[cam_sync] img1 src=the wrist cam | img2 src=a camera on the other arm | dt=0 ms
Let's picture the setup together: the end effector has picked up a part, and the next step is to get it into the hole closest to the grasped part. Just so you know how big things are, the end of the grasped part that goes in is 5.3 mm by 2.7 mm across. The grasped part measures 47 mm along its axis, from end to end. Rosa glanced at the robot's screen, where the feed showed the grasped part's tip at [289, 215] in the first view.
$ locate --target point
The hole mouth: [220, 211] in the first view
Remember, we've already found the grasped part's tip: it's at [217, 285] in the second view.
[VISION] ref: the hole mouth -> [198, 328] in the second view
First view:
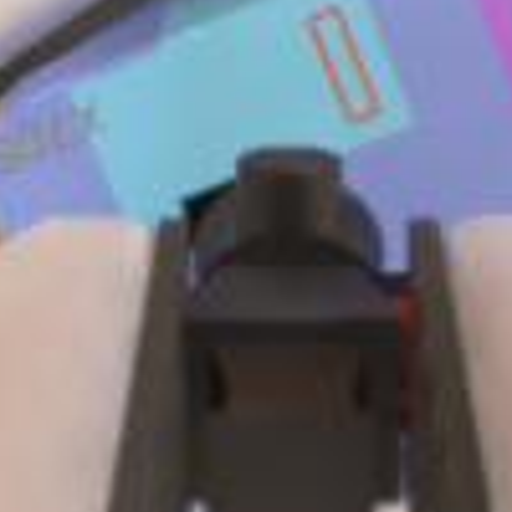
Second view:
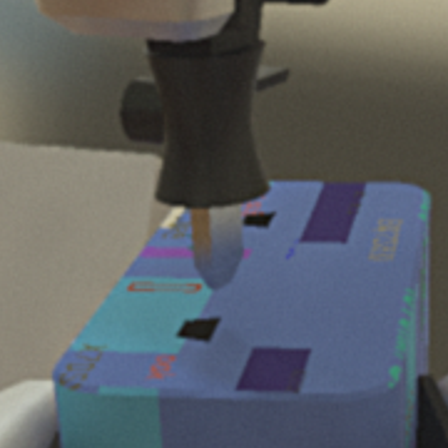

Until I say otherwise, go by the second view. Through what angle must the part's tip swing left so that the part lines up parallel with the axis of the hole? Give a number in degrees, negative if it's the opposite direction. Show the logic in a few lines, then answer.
Tip at [217, 285]
20 mm back along its center line: [205, 71]
If it were straight, that would be at [205, 71]
The difference has a component of 0.4 px right
At about 11.32 px/mm, that's 0.4 / 11.32 = 0.0 mm
Its back end leans asin(0.0 / 20) = 0° that way
Answer: 0
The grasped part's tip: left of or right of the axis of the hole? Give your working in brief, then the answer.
Tip at [217, 285], hole at [198, 328]
Gap along the axis ≈ 2.7 mm
Pushed straight in, it lands at [219, 312]
Its miss has a component of 22.5 px right
Scale that way ≈ 10.53 px/mm
Offset = 22.5 / 10.53 = 2.1 mm
Answer: right
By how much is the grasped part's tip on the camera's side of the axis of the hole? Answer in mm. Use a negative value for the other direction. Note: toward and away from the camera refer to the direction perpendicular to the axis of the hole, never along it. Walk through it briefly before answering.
The second view: tip at [217, 285], hole at [198, 328]
The first view: tip at [289, 215], hole at [220, 211]
Let g be the gap along the axis, d the offset away from the second view's camera, and s the offset to the right in the second view
s ≈ 2.1 mm
In the second view it looks 4.0 mm out along the axis: 0.93 g + 0.37 d = 4.0
In the first view it looks 4.3 mm across the axis (right is positive): 0.75 d + 0.66 s = 4.3
Solving: g = 2.8 mm, d = 3.9 mm
Answer: -3.9
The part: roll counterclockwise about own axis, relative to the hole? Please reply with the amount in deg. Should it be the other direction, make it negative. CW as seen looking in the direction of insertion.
-22
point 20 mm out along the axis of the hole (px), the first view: [211, 305]
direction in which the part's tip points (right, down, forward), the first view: [-0.02, -0.33, 0.94]
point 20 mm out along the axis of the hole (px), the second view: [183, 114]
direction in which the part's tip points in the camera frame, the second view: [0.04, 0.89, 0.45]
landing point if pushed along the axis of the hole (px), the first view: [289, 204]
